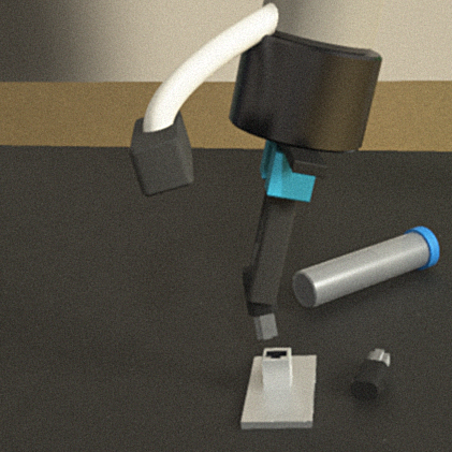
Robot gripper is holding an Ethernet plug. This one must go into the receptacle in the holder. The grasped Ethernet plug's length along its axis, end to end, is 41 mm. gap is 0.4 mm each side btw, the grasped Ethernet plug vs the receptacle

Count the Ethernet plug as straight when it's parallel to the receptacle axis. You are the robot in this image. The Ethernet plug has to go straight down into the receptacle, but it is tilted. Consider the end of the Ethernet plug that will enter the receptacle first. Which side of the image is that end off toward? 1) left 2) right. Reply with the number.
2
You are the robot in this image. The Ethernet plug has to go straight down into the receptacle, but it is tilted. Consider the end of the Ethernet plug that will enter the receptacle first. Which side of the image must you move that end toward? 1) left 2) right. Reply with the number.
1
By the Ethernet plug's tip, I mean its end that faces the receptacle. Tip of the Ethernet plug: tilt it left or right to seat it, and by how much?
Left by 6°
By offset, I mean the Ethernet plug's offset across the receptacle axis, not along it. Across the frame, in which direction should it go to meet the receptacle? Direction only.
right
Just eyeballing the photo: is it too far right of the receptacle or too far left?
It's too far left.
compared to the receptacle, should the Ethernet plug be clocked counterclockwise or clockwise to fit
clockwise
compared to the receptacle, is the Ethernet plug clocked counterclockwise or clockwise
counterclockwise
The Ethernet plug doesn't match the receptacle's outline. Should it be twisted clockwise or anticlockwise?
clockwise
